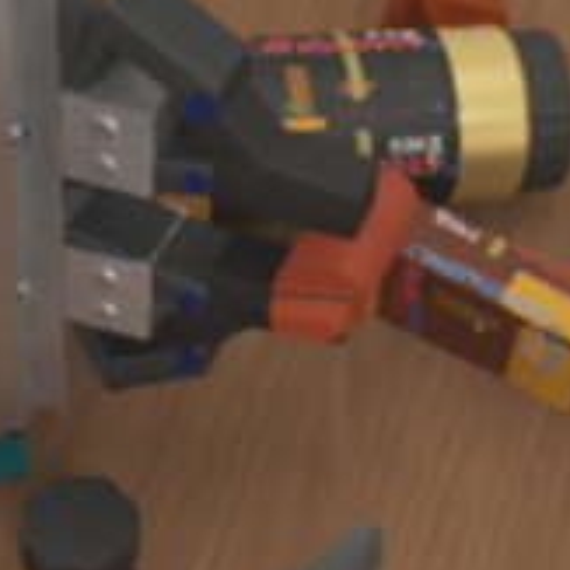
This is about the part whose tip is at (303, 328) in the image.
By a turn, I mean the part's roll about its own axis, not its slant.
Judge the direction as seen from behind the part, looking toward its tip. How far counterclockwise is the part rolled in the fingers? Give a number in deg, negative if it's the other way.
-12.8
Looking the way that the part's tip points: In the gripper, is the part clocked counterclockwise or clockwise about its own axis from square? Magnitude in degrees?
clockwise, 12.8°
